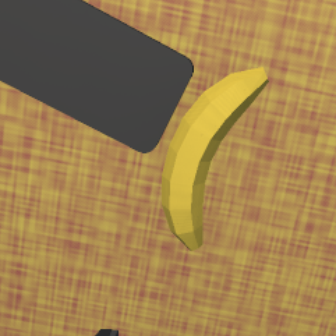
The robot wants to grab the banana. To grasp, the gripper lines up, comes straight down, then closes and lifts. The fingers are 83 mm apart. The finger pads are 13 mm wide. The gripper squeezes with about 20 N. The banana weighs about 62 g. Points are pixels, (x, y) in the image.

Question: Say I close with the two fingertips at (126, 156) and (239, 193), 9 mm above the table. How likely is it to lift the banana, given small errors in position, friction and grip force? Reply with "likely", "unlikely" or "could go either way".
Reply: likely
